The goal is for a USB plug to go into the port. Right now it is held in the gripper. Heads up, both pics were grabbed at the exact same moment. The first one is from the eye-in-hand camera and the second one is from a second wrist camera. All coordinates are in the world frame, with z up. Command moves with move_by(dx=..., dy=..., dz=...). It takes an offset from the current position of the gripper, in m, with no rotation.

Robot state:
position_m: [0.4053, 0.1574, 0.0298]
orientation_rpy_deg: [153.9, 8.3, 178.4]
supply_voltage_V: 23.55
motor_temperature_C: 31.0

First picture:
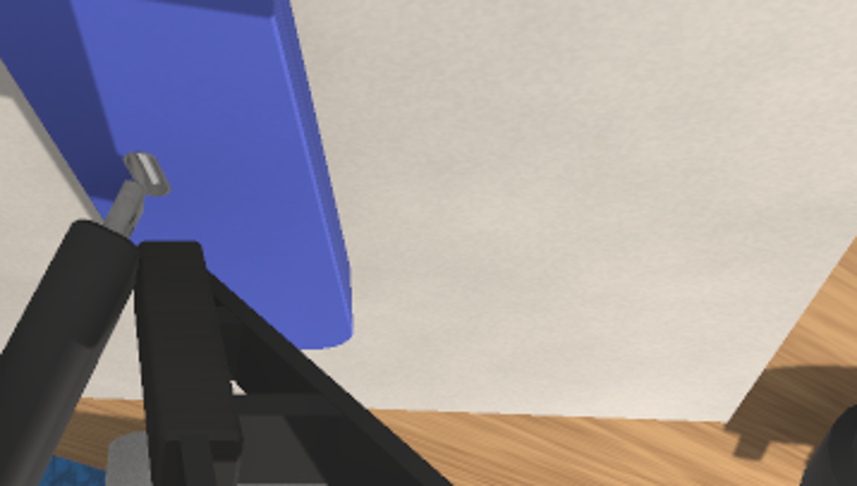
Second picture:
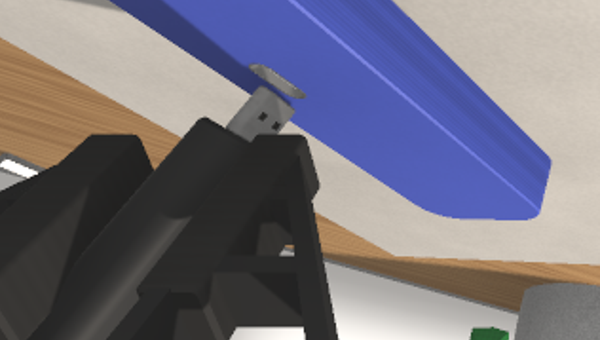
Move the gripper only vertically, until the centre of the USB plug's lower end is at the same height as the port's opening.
move_by(dx=0.0000, dy=0.0000, dz=-0.0008)
